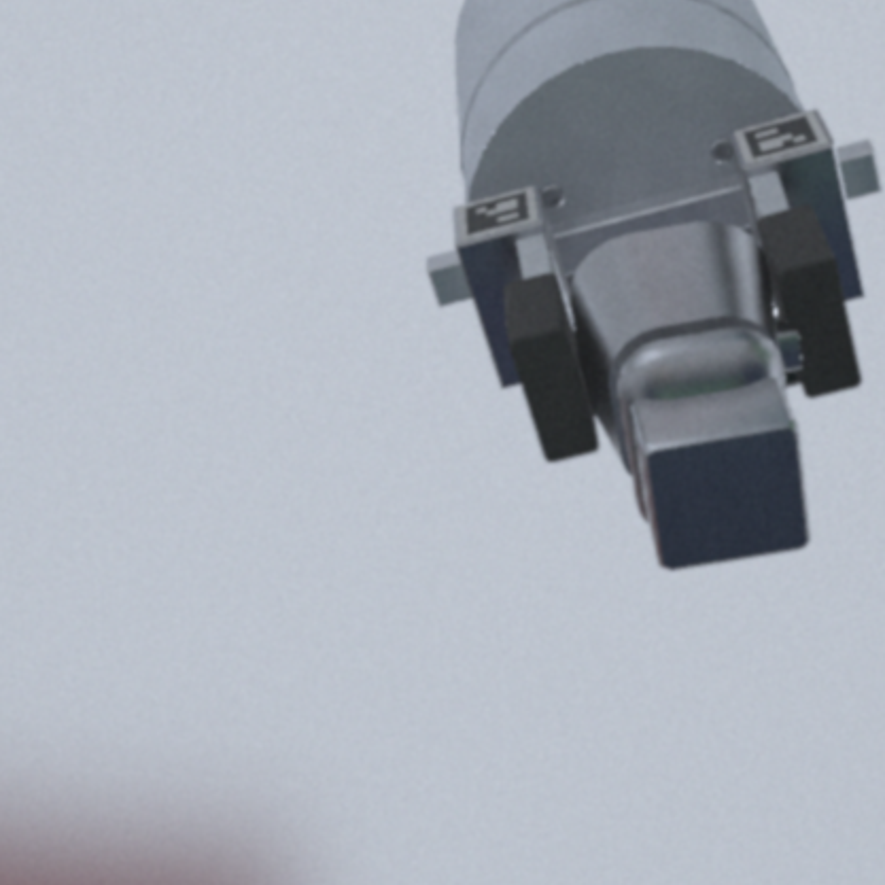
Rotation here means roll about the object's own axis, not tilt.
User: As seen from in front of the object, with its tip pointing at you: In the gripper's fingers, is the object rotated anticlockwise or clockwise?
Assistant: clockwise
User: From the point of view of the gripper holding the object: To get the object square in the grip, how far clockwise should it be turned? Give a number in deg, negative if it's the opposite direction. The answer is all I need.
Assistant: 6
